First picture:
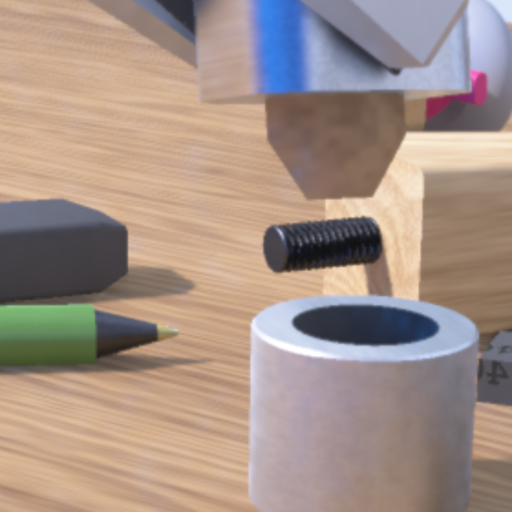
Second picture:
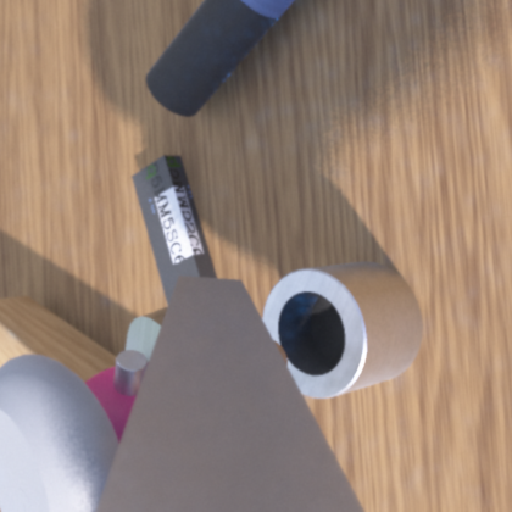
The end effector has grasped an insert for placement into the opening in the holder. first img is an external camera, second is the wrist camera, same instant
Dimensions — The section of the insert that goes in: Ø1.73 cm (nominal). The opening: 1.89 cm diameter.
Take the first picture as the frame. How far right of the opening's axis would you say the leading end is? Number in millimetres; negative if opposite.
-4
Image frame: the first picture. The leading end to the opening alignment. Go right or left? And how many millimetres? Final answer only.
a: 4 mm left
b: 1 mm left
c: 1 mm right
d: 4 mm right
d
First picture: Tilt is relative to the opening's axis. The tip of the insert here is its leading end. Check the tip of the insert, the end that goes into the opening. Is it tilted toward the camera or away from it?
Toward the camera
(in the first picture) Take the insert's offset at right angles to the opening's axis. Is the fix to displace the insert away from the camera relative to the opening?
Yes
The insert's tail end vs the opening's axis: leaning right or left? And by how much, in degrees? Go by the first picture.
5° left
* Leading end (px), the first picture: (339, 198)
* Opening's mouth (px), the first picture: (366, 324)
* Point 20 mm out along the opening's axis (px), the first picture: (371, 171)
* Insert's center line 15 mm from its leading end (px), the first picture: (333, 77)
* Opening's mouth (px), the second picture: (310, 333)
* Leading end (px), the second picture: (273, 357)
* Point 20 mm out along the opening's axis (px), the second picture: (251, 346)
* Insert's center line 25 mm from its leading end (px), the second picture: (180, 400)
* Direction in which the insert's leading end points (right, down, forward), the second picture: [0.78, -0.21, 0.59]
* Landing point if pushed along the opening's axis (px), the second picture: (321, 346)
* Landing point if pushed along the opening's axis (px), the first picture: (336, 325)
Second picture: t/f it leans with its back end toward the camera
false
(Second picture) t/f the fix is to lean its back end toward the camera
true
